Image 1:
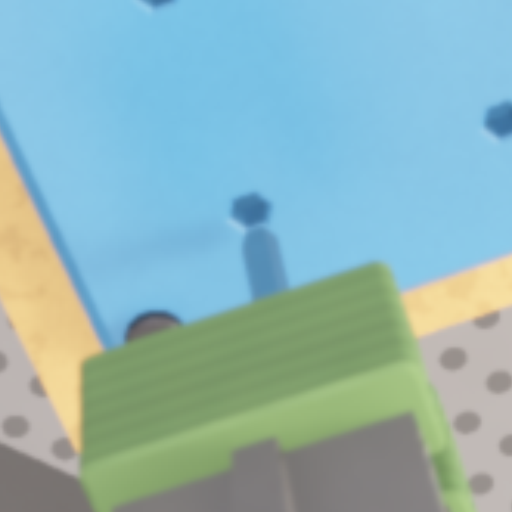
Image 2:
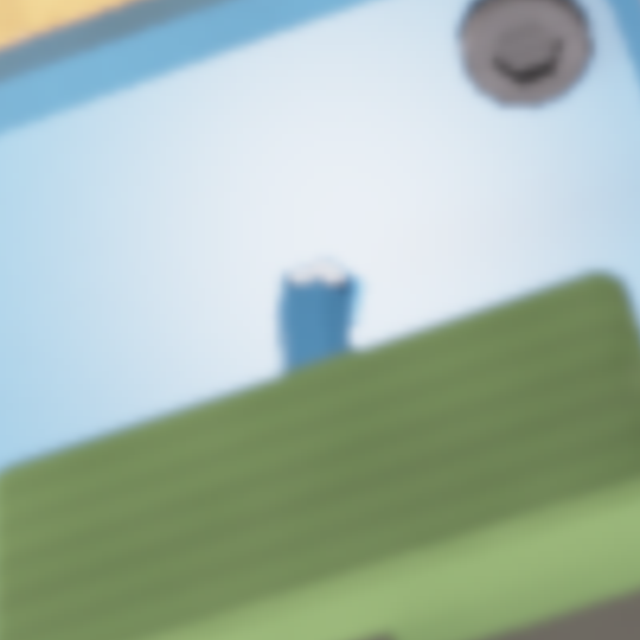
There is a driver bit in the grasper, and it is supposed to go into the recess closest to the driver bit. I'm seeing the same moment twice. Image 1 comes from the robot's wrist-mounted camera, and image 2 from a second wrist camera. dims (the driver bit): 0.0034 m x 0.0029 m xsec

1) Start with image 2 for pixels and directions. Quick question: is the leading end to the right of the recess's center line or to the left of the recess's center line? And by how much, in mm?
0.4 mm left
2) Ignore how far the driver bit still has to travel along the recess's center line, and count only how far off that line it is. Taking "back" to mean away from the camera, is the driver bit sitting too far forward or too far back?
too far forward
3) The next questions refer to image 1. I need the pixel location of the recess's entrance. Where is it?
[249, 212]
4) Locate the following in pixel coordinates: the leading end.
[259, 240]
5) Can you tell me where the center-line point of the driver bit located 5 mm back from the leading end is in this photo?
[265, 271]
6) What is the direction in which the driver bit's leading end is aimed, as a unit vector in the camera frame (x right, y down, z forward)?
[-0.07, -0.48, 0.88]
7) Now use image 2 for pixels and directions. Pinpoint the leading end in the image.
[311, 306]
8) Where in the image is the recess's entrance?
[320, 299]
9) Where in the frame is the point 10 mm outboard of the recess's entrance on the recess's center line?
[336, 418]
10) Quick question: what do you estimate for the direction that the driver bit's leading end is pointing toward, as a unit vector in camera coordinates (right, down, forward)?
[0.00, -0.40, 0.92]
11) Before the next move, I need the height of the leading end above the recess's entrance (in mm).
2.8
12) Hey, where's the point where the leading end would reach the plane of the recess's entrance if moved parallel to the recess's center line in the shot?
[307, 273]
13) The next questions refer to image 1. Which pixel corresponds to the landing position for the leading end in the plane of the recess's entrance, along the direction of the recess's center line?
[256, 225]
